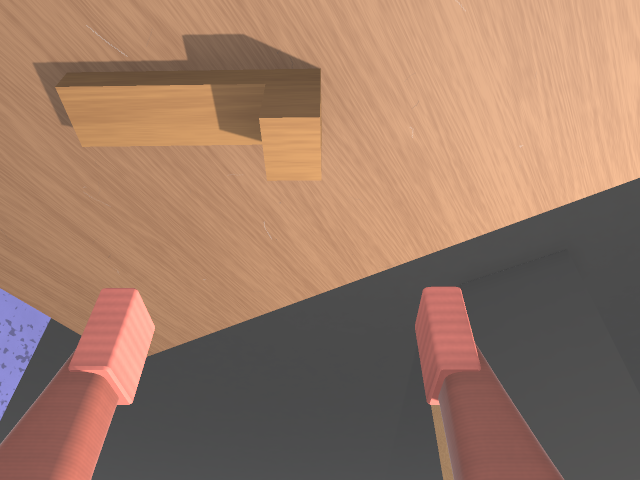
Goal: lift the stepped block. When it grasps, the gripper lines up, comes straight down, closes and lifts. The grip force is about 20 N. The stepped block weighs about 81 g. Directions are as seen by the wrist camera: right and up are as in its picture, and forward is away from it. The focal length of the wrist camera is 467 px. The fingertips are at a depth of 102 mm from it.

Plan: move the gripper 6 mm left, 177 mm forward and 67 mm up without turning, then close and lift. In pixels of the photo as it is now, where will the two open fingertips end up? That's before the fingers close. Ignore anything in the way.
[246, 153] and [345, 152]

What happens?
It's held firmly, and lifts cleanly.
